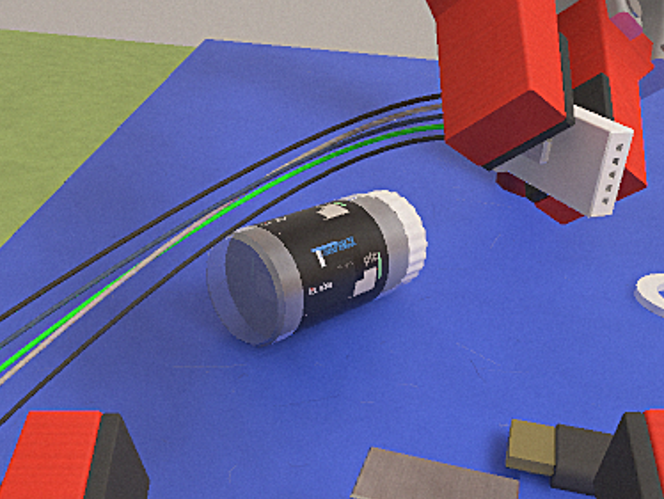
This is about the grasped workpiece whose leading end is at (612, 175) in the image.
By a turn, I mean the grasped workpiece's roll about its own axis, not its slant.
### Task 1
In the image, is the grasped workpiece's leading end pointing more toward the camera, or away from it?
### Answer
toward

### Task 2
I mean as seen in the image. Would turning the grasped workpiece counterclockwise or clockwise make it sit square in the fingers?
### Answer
clockwise

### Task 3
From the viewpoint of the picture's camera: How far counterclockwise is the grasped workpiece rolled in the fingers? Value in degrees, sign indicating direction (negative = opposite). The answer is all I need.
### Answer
31
